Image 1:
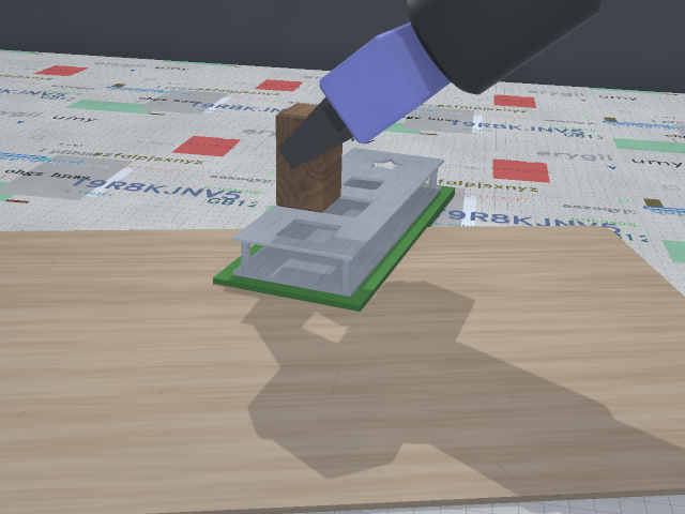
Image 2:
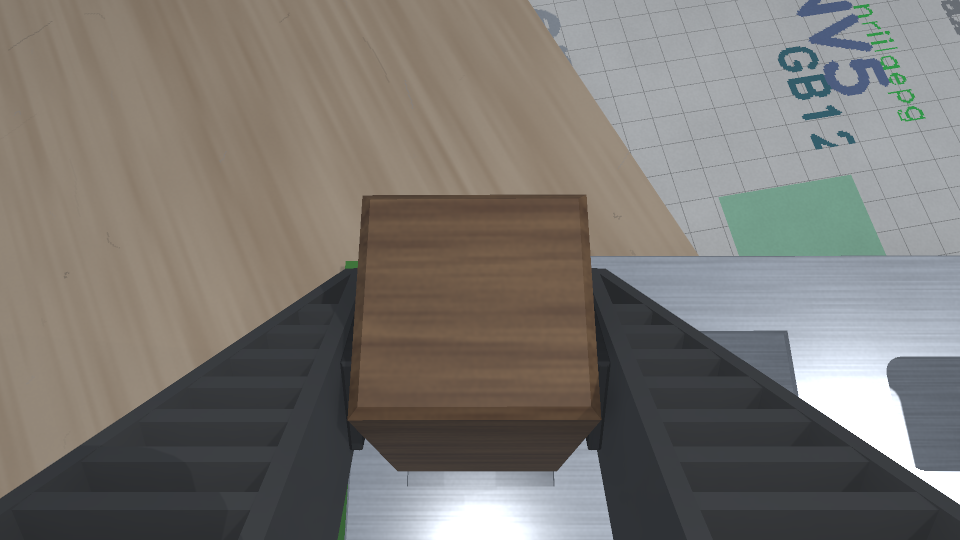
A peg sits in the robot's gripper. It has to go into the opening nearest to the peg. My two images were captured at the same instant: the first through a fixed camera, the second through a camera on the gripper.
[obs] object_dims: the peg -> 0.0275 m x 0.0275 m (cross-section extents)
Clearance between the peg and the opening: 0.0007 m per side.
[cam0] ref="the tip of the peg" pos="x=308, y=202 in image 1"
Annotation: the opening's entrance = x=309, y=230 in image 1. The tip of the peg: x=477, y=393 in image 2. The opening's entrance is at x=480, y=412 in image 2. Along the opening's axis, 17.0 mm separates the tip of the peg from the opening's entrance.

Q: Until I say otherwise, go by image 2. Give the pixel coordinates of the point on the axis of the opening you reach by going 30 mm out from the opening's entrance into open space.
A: x=481, y=377
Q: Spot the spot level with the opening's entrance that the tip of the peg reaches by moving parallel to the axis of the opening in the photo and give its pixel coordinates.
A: x=477, y=411
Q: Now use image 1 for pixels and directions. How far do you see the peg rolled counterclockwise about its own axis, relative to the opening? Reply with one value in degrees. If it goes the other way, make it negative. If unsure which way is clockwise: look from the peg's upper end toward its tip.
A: 0
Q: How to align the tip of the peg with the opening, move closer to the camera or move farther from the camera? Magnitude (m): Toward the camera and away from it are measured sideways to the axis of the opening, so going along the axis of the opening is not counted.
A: farther, 0.0006 m
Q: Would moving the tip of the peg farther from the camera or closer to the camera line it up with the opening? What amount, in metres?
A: farther, 0.0006 m
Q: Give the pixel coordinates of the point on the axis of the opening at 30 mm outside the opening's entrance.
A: x=310, y=179
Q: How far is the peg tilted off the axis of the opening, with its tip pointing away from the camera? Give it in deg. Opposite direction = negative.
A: 0
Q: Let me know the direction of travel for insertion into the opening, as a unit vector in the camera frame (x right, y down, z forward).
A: [-0.03, 0.92, 0.39]
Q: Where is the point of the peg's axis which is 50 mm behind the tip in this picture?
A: x=310, y=113
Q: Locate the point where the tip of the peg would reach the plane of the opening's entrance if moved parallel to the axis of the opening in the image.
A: x=308, y=231
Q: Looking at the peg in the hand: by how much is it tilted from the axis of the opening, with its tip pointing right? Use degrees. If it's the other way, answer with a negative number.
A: 0
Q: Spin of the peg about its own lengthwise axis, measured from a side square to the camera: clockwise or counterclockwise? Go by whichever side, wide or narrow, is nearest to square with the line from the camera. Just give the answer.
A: clockwise
